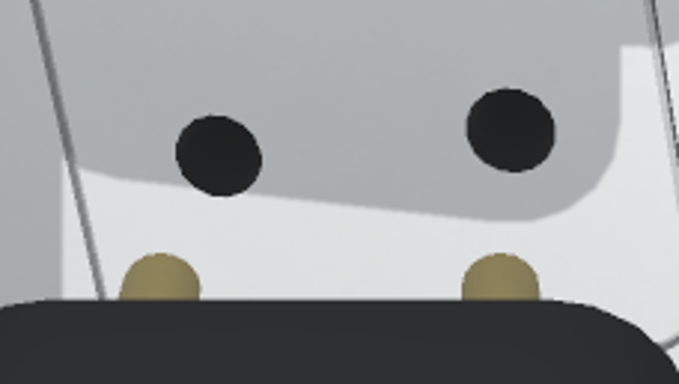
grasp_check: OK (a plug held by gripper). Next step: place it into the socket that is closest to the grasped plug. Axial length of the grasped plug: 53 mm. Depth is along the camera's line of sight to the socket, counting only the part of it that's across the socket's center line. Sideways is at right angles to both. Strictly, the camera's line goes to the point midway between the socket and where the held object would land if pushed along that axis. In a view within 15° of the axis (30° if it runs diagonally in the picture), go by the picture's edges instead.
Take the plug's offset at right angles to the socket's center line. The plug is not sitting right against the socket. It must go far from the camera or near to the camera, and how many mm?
Near to the camera, by 0.9 mm.
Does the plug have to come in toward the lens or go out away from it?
in
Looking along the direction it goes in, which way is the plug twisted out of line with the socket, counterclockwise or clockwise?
It's twisted 9.9° clockwise out of line.
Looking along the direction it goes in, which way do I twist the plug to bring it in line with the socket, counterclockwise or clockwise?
Twist it 9.9° counterclockwise.
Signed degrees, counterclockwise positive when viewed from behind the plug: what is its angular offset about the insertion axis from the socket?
-9.9
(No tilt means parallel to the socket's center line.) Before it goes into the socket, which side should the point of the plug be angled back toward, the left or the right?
It should be angled back toward the right.
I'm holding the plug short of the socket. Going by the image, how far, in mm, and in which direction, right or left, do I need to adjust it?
1.9 mm, left
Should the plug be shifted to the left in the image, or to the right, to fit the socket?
It should be shifted to the left.
